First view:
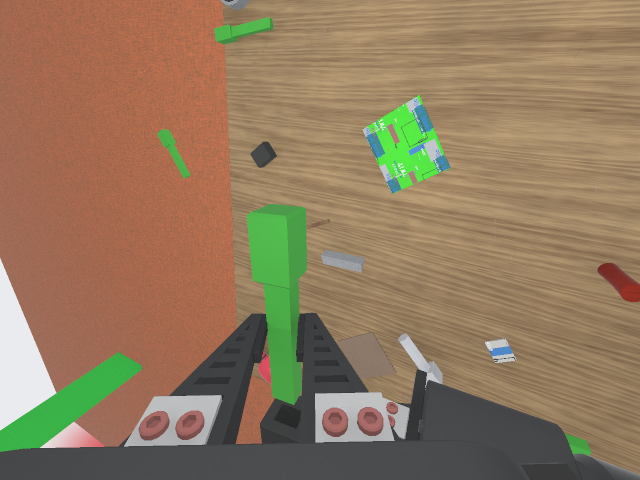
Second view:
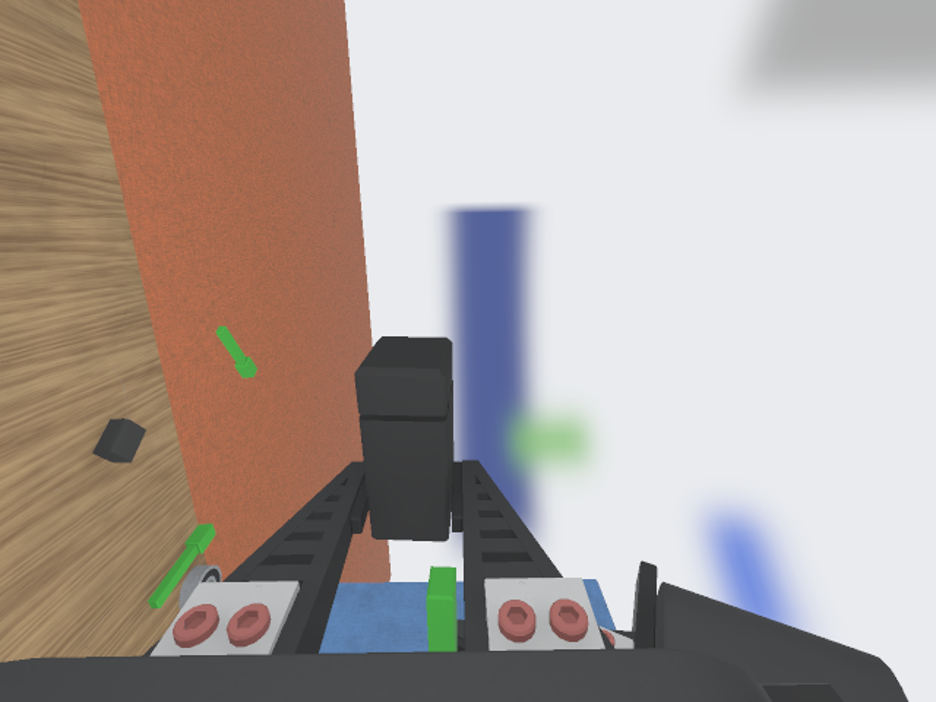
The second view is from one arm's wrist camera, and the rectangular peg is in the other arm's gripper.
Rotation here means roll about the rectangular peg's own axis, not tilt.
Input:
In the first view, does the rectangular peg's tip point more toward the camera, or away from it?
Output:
Away
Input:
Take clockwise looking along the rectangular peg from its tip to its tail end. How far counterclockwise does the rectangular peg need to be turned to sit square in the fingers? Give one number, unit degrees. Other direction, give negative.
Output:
-23
